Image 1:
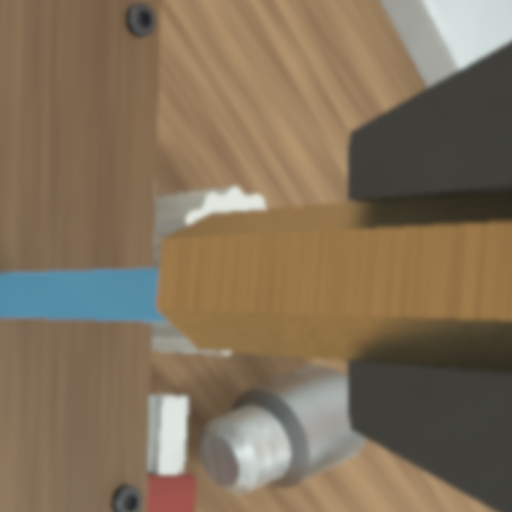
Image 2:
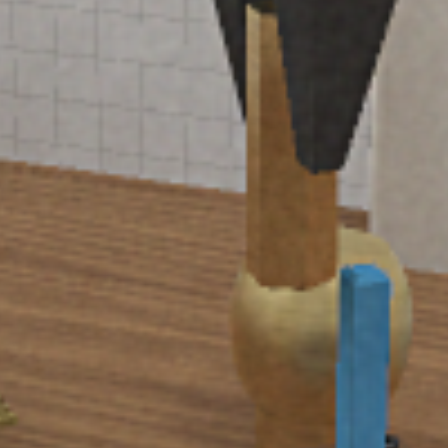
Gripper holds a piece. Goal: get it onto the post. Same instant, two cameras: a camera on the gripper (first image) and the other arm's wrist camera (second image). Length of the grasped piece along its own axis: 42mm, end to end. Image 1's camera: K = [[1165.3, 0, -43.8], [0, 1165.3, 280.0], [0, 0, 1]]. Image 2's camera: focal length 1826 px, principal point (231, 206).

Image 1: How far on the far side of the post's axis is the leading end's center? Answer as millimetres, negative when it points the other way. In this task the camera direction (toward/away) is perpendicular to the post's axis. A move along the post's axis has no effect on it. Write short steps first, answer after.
Image 1: leading end at (202, 280), post at (283, 295)
Image 2: leading end at (291, 274), post at (365, 269)
Let g be the gap along the axis, d the offset away from image 1's camera, and s the offset downward in image 1
s ≈ -1.6 mm
In image 1 it looks -7.9 mm out along the axis: 0.73 g + 0.68 d + 0.01 s = -7.9
In image 2 it looks -11.2 mm across the axis (right is positive): 0.89 d + 0.46 s = -11.2
Solving: g = 0.2 mm, d = -11.8 mm
Answer: -11.8
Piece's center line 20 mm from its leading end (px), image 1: (361, 280)
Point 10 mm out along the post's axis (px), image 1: (359, 295)
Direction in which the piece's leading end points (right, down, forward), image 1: [-0.51, 0.00, 0.86]
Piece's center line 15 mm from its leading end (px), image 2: (292, 182)
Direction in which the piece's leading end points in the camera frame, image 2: [0.00, 0.94, 0.34]
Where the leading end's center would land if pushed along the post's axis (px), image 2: (291, 276)
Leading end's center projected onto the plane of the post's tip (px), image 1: (201, 280)

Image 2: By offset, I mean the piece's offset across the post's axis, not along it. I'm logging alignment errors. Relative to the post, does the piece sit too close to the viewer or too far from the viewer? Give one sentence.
It sits too close to the viewer.

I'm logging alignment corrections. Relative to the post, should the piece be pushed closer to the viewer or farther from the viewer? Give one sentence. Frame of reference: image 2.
It should be pushed farther from the viewer.

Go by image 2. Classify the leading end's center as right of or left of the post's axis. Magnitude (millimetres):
11.3 mm left

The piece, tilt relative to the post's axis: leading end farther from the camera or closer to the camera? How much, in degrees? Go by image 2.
1° farther
